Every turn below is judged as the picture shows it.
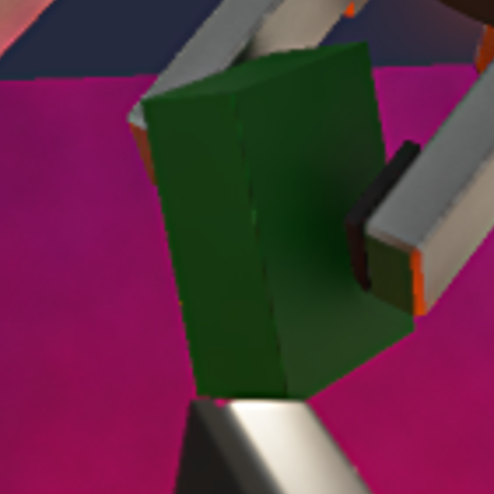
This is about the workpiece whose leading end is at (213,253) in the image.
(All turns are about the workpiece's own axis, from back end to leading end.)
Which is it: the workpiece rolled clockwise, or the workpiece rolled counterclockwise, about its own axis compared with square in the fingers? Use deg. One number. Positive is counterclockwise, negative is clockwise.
27
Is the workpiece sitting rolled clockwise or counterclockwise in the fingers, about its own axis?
counterclockwise
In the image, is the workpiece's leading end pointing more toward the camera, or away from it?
toward
